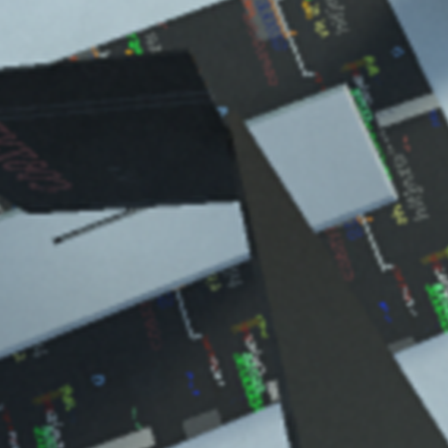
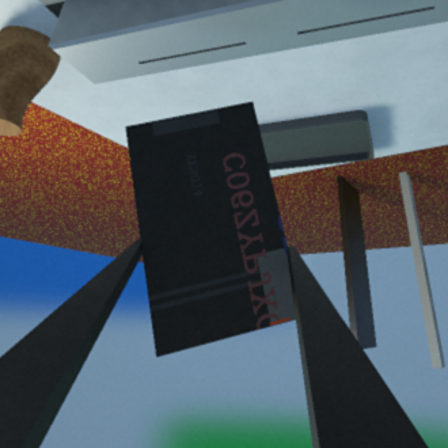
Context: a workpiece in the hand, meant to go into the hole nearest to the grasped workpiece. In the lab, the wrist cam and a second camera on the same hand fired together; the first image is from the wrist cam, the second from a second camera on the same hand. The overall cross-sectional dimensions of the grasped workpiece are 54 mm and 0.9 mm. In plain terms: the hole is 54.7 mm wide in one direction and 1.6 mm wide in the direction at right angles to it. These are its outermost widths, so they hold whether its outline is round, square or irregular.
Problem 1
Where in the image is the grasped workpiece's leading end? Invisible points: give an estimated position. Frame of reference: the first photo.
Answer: [141, 206]
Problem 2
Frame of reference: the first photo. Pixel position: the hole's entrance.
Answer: [151, 204]
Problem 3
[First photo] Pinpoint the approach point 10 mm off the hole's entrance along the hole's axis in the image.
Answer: [152, 203]
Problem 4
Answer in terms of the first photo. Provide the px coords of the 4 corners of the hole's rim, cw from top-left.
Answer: [55, 238], [242, 165], [245, 171], [57, 244]
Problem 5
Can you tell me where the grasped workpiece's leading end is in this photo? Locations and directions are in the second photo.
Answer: [190, 113]
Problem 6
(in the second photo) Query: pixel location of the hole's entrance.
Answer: [190, 53]
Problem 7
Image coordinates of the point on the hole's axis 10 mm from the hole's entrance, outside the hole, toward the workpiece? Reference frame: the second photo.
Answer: [188, 70]
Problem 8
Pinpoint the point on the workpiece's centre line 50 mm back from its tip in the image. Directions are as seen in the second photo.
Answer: [213, 234]
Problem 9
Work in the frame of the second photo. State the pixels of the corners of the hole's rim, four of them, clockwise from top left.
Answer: [139, 61], [243, 42], [244, 44], [141, 63]
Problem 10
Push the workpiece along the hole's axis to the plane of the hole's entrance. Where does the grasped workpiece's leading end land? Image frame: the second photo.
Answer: [197, 52]
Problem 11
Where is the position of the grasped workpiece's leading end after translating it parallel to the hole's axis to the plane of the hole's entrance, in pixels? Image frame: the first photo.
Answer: [137, 209]
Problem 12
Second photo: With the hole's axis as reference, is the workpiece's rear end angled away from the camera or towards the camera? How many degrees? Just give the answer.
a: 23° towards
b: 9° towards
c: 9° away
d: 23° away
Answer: c
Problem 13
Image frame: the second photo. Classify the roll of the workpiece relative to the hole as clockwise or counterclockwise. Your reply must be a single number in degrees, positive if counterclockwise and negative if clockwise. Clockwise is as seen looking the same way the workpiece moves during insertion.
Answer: -19
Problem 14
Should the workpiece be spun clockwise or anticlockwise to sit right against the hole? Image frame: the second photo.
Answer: anticlockwise
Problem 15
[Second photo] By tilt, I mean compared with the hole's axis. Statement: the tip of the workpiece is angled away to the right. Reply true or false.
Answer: false
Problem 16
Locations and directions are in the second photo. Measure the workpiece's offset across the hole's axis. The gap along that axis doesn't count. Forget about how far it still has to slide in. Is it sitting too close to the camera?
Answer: Yes
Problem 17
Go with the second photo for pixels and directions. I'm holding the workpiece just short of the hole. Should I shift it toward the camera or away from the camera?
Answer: I should shift it away from the camera.
